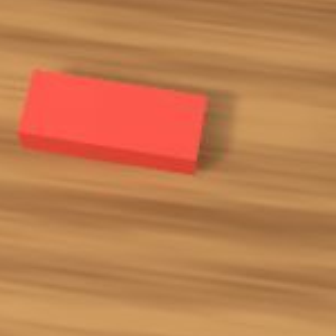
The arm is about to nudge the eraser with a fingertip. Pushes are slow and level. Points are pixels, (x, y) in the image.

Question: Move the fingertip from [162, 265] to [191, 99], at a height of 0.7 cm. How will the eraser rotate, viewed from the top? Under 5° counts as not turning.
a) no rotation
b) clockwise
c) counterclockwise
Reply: c
